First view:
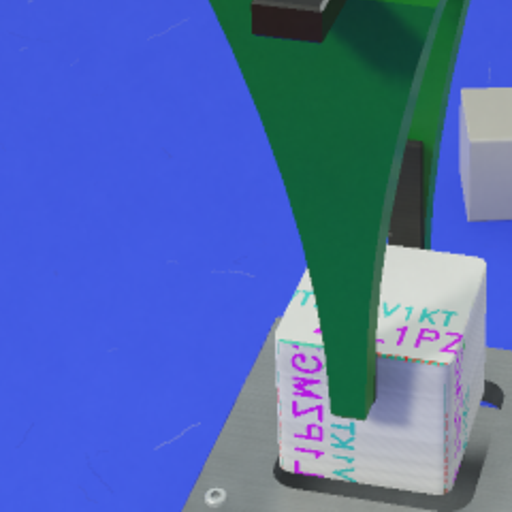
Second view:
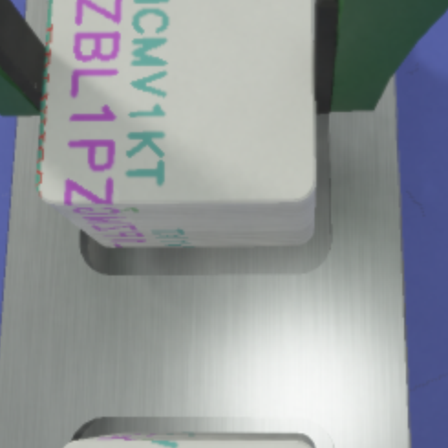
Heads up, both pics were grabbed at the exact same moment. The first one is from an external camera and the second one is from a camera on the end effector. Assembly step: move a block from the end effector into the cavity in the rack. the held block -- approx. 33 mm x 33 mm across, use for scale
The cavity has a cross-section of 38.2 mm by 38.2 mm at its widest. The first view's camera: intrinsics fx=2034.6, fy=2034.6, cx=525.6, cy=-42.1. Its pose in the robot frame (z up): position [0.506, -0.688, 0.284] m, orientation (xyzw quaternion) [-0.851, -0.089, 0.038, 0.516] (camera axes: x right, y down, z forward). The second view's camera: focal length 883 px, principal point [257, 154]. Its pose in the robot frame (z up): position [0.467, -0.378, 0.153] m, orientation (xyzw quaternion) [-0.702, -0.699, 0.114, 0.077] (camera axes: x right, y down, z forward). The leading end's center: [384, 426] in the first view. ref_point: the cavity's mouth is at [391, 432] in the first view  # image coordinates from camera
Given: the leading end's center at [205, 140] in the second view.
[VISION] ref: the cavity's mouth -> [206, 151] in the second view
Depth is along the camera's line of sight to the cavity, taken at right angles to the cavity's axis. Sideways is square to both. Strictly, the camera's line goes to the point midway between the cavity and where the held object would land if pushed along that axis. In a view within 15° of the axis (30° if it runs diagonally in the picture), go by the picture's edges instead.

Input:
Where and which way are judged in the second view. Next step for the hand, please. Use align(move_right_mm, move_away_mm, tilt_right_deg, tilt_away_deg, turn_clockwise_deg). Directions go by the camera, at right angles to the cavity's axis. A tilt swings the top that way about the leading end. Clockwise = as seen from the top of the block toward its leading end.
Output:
align(-0.5, -1.3, 0, 0, 0)
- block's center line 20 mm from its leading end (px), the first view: [384, 343]
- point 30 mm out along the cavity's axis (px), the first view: [391, 306]
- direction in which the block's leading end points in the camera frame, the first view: [-0.03, 0.89, 0.46]
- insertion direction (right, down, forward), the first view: [-0.03, 0.89, 0.46]
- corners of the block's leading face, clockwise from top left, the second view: [104, 42], [311, 38], [314, 246], [93, 247]
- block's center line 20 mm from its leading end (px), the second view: [188, 97]
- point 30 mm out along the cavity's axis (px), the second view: [179, 84]
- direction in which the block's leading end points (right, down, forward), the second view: [0.05, 0.27, 0.96]
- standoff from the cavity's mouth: 1.2 mm
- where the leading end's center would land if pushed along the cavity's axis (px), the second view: [206, 142]
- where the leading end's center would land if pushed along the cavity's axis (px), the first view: [384, 431]
